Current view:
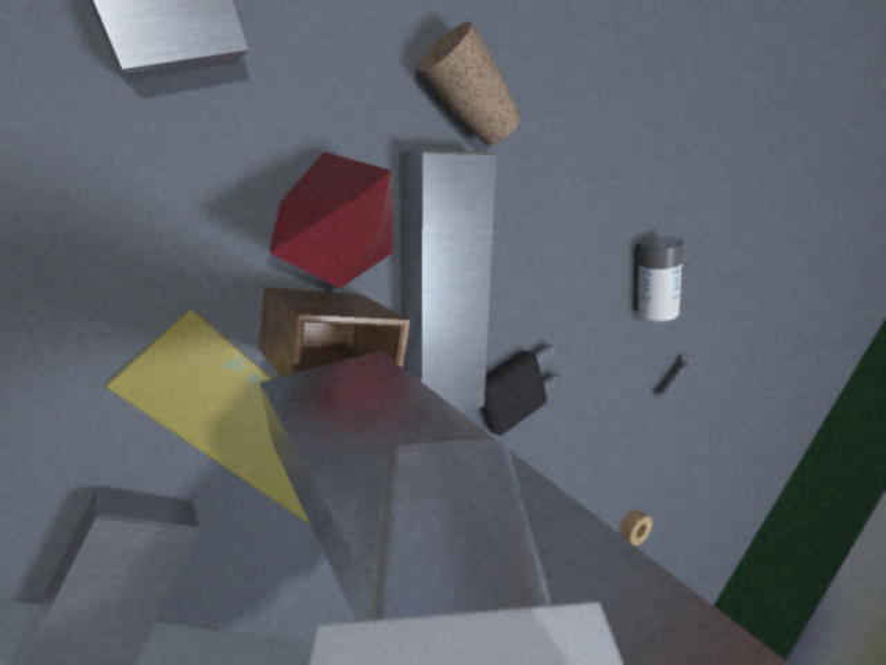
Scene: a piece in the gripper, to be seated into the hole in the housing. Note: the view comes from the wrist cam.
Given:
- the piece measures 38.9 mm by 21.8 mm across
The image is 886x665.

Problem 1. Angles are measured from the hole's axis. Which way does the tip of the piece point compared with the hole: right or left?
Right
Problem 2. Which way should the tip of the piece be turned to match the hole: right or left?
Left
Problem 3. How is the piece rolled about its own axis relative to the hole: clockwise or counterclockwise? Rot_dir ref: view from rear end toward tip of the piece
counterclockwise
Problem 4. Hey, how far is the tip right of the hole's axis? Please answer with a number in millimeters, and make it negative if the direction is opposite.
-19.9
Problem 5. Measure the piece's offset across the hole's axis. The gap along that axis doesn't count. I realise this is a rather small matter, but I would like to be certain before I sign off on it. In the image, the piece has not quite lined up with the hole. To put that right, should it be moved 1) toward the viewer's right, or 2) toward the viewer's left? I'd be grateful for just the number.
1
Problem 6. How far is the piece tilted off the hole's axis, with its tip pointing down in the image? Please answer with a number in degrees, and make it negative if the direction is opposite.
1
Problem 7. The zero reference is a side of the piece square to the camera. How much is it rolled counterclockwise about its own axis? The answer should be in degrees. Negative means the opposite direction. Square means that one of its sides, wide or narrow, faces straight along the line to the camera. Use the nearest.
-26
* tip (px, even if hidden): [327, 395]
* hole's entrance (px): [353, 353]
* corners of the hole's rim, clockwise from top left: [305, 323], [402, 326], [394, 379], [298, 382]
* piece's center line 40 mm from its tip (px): [374, 453]
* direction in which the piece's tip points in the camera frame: [-0.49, -0.29, 0.82]
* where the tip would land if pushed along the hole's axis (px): [301, 368]
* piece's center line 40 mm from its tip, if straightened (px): [380, 453]
